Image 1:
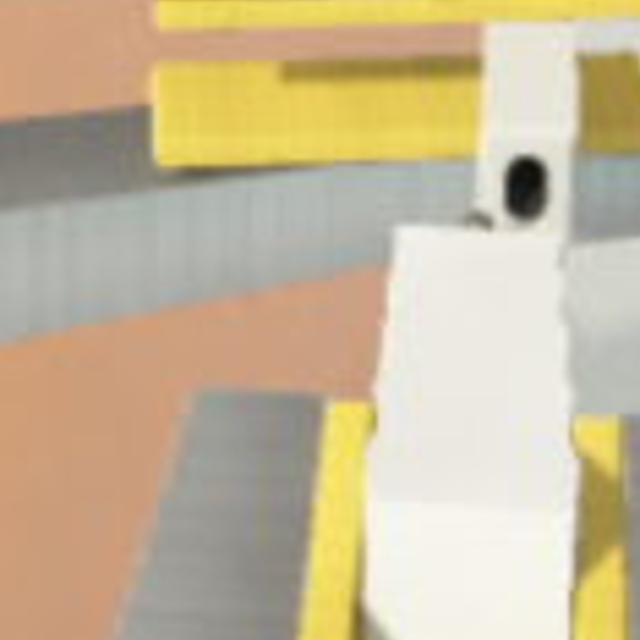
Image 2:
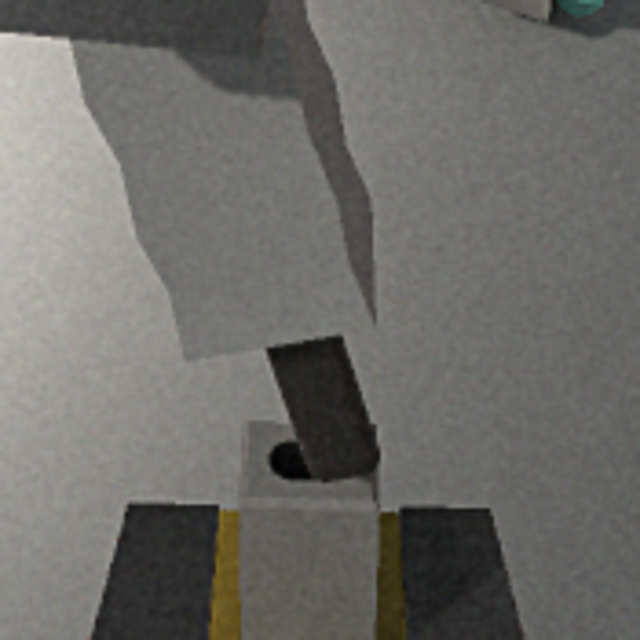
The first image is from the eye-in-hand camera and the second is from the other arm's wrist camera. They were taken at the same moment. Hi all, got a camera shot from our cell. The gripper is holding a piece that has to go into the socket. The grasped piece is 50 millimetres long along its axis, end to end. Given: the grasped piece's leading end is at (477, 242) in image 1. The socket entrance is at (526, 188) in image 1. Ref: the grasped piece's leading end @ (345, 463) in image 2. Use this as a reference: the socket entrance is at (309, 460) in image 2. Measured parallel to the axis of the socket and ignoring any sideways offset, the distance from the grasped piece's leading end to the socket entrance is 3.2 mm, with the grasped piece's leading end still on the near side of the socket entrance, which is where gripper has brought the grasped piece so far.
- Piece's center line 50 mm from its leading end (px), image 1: (466, 611)
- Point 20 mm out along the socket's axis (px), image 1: (524, 383)
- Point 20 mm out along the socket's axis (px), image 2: (311, 187)
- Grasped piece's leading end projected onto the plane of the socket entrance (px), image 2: (344, 503)
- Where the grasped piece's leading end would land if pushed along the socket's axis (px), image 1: (478, 214)
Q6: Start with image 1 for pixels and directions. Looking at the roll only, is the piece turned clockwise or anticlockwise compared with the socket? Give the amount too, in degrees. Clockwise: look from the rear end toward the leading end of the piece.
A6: 0°
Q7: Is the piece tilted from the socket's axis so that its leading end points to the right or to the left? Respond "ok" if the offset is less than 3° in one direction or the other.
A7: ok
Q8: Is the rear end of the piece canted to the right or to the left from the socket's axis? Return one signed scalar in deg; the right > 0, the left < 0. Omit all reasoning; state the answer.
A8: +1
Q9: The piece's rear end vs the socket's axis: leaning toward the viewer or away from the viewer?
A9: Toward
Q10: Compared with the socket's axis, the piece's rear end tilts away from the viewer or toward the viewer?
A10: Toward
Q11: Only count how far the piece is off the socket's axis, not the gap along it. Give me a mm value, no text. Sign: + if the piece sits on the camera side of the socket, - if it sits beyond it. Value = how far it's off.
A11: -1.9
